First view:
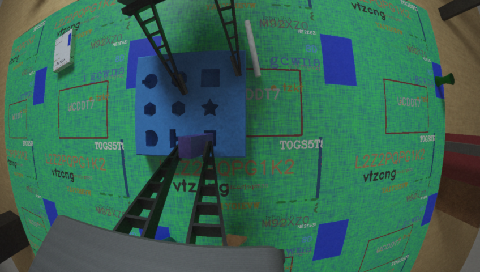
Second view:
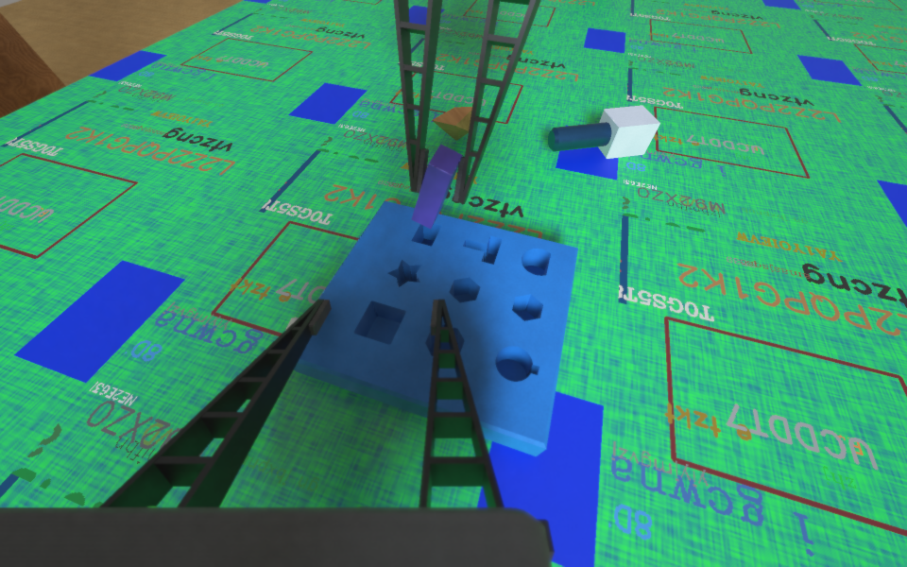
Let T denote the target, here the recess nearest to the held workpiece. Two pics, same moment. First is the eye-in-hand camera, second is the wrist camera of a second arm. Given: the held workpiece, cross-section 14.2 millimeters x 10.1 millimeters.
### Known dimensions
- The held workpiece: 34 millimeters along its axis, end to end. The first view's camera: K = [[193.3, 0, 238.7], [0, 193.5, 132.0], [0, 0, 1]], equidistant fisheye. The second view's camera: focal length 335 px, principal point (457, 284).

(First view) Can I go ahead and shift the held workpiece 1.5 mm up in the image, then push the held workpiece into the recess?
No. Tilt the held workpiece's back end 17.8 degrees right, pivoting on its leading end. Then make that move, and slide it straight in.
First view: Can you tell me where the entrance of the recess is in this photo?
(210, 139)
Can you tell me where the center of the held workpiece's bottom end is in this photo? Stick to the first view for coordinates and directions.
(208, 142)
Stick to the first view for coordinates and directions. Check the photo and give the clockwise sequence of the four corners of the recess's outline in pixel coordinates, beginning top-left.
(203, 130), (216, 130), (216, 147), (204, 147)
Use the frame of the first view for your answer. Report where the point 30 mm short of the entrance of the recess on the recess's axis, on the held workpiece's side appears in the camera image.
(203, 142)
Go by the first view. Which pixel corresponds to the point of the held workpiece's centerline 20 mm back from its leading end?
(195, 145)
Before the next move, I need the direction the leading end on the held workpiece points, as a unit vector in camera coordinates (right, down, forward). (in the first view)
[0.30, -0.06, 0.95]
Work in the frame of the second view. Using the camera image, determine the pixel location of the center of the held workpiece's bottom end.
(426, 214)
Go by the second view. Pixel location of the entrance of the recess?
(426, 233)
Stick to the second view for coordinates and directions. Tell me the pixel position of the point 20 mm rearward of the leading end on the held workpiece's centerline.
(437, 185)
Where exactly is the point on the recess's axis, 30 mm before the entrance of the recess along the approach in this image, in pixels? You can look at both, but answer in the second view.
(422, 184)
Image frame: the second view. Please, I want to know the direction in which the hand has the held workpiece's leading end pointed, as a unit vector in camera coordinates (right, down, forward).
[-0.31, 0.47, 0.83]
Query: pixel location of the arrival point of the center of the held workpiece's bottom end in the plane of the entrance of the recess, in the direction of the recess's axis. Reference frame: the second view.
(427, 231)
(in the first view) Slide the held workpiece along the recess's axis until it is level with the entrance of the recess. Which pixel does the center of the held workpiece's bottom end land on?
(210, 140)
